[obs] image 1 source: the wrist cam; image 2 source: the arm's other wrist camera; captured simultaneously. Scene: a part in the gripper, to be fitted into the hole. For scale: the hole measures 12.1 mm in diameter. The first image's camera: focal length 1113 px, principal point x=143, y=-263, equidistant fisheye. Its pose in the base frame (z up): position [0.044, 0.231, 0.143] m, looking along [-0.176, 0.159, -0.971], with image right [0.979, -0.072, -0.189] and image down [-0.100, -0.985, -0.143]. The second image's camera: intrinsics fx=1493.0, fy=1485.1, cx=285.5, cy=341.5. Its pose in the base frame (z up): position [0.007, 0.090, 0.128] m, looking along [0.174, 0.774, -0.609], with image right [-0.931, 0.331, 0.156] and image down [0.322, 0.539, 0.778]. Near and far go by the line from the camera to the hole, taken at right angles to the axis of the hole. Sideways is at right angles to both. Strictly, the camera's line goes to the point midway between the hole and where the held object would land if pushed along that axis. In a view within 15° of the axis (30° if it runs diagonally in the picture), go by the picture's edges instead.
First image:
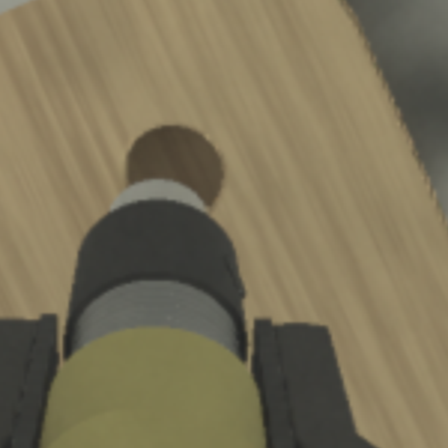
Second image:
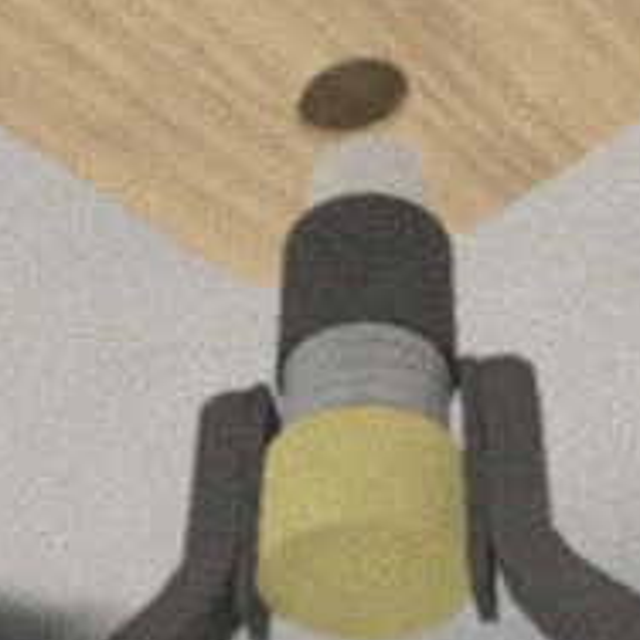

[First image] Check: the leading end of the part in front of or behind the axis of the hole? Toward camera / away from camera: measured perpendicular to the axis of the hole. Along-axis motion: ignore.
Behind
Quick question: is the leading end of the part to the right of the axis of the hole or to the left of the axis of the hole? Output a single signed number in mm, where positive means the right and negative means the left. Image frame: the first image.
+1.7
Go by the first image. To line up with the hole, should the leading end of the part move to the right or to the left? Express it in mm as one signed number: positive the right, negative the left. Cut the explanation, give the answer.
-1.7
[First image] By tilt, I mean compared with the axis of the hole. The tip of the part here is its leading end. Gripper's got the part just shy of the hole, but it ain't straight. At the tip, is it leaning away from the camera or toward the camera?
Toward
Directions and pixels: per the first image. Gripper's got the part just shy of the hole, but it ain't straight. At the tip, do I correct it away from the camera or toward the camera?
Away
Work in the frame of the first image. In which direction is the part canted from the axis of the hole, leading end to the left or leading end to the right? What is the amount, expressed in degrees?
12° left
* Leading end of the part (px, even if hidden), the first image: x=157, y=223
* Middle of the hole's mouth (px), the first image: x=172, y=174
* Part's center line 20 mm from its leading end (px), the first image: x=156, y=311
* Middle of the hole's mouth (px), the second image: x=355, y=105
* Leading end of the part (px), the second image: x=368, y=176
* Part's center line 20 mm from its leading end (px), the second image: x=367, y=321
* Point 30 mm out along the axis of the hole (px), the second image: x=415, y=325
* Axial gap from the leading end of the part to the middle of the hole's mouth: 12.5 mm
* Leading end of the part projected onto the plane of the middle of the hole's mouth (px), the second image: x=345, y=91
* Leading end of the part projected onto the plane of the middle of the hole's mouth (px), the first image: x=176, y=194
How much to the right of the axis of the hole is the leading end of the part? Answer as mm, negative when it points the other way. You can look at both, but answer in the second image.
-0.6
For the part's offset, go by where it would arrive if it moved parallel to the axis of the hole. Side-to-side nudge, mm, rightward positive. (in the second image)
0.6 mm
